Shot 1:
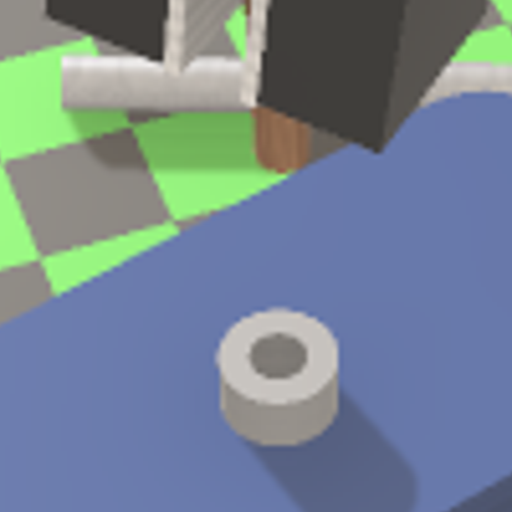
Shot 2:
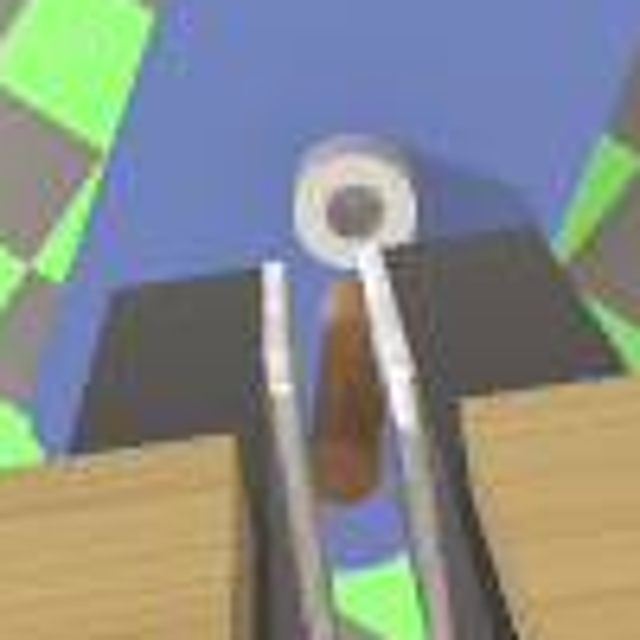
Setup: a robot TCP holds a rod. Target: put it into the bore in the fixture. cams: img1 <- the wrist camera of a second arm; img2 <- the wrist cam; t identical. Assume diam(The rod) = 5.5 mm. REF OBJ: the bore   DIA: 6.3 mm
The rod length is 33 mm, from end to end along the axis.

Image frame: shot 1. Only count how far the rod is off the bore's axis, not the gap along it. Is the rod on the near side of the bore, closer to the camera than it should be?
No
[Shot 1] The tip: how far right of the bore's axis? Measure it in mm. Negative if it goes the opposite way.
0.9
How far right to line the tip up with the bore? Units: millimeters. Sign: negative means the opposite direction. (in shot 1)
-0.9
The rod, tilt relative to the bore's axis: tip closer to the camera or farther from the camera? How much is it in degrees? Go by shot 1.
Can't tell exactly from this view: probably between 16 degrees closer and 14 degrees farther. A closer look or another angle would help.
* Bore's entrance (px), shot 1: x=278, y=356
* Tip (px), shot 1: x=282, y=153
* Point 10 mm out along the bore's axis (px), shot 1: x=276, y=296
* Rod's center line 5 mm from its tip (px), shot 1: x=280, y=117
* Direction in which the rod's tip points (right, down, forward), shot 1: [0.06, 0.62, 0.78]
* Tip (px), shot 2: x=354, y=304
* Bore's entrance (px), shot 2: x=355, y=212
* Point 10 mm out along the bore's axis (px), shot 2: x=356, y=246
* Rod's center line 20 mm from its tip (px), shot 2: x=348, y=400
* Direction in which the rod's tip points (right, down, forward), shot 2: [0.11, -0.32, 0.94]
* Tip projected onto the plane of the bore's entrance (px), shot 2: x=352, y=195
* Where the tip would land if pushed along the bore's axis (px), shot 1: x=286, y=343
